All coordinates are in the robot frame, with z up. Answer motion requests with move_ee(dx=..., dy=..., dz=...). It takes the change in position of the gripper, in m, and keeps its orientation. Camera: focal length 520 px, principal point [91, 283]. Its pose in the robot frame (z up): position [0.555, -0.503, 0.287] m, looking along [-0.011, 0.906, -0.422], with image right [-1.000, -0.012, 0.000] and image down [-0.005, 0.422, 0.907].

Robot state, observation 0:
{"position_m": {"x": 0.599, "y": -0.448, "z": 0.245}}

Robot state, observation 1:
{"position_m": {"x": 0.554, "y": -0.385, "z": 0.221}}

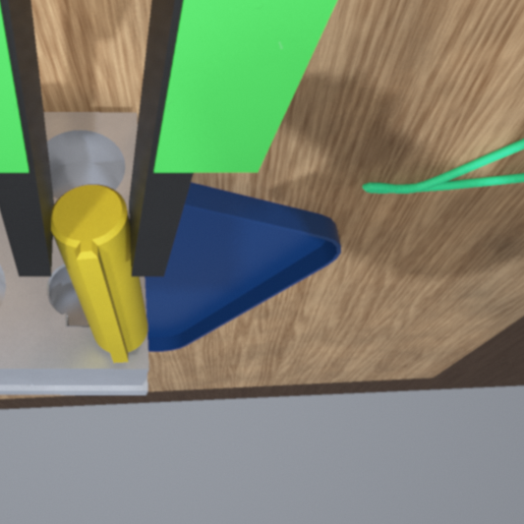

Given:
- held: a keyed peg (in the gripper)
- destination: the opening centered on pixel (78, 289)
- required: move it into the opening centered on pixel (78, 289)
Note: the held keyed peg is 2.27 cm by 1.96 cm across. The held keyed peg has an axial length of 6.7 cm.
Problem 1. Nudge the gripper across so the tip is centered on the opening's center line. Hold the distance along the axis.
move_ee(dx=0.015, dy=0.000, dz=-0.017)
